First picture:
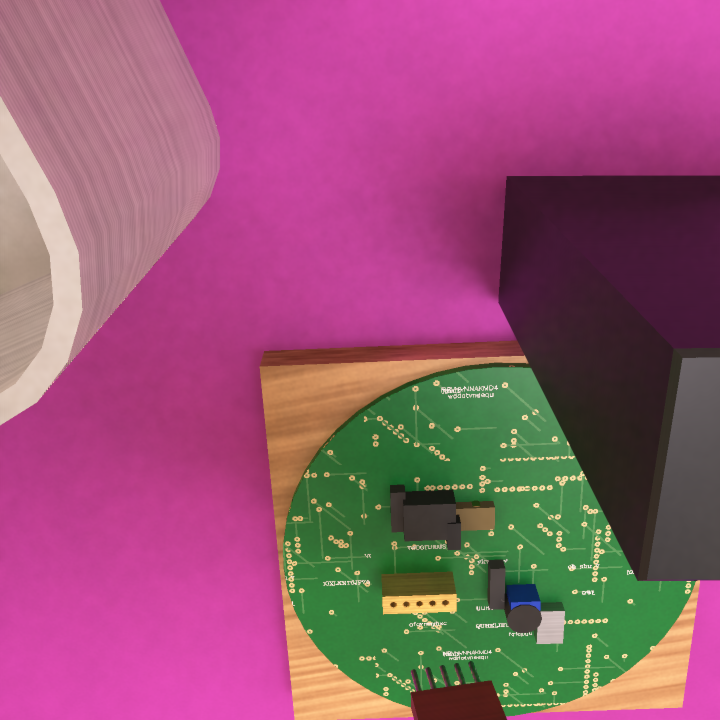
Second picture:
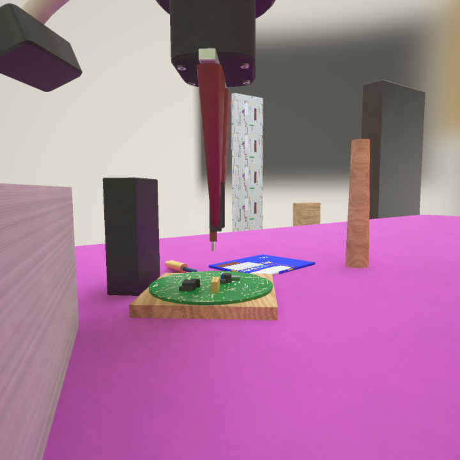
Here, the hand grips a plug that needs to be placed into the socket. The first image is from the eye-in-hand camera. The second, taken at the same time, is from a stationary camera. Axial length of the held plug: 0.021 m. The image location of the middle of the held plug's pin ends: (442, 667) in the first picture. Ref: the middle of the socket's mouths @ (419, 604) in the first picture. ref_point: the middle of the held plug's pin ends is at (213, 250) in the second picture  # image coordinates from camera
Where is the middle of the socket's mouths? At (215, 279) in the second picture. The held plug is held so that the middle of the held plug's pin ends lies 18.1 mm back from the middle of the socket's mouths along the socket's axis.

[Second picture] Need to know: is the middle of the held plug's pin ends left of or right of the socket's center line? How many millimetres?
1 mm left
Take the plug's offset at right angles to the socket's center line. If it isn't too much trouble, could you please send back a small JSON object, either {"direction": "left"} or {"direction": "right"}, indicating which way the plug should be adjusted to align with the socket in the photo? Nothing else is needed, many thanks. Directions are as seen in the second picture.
{"direction": "right"}
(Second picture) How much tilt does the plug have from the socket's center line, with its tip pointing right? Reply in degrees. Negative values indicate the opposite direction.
0
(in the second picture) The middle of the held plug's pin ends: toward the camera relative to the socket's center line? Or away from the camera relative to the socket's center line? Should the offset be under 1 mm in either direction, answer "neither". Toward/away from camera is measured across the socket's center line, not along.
away
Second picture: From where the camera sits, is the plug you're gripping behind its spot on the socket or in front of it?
Behind
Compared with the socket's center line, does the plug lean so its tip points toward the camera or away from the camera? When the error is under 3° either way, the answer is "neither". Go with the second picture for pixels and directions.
toward
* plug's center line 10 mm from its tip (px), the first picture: (457, 711)
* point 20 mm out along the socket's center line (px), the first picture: (427, 681)
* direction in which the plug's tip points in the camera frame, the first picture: [-0.15, -0.36, 0.92]
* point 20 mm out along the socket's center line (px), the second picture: (215, 248)
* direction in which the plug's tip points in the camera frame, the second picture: [0.00, 1.00, -0.04]
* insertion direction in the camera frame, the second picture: [0.01, 0.99, 0.11]
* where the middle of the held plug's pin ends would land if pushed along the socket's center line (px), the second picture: (213, 278)
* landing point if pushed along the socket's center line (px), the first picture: (433, 598)
